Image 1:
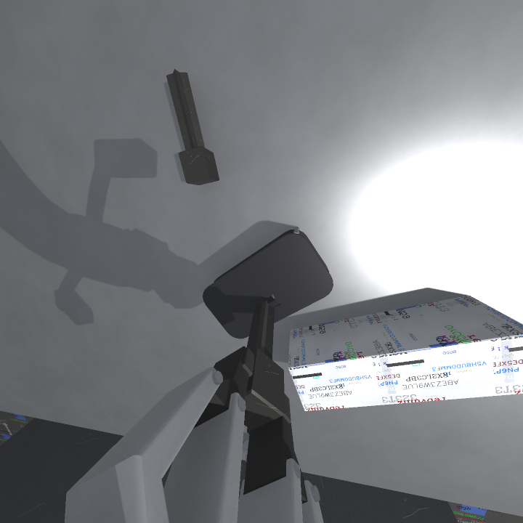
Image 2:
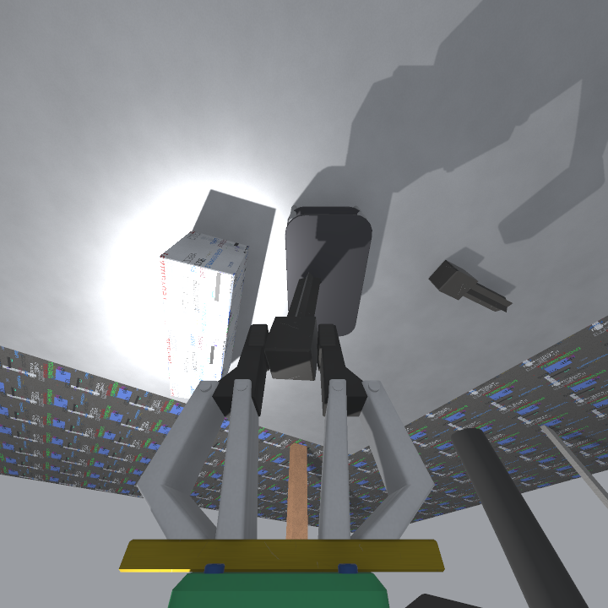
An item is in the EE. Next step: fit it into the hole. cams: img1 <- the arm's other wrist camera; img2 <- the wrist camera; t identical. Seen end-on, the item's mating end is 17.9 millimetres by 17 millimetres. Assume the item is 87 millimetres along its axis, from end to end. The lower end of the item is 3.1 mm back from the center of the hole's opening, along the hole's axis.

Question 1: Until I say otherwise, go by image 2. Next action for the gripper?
Swing the item's tail end 8 degrees to the right, pivoting on its leading end. Turn it 7 degrees clockwise, as seen from its tail end. Shift the item 5.4 mm away from the viewer. Then push it straight in.
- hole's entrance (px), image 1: [269, 303]
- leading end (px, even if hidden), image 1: [264, 307]
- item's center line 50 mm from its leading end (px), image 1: [258, 352]
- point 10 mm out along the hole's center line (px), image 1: [268, 309]
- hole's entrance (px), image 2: [310, 285]
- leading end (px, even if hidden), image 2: [310, 281]
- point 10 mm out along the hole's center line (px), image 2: [310, 291]
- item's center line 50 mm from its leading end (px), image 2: [301, 320]
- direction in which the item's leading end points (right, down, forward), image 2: [0.14, -0.58, 0.80]
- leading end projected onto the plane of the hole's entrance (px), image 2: [310, 279]
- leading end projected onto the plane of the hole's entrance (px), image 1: [265, 306]
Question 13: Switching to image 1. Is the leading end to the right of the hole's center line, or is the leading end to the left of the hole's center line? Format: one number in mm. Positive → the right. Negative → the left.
-3.4
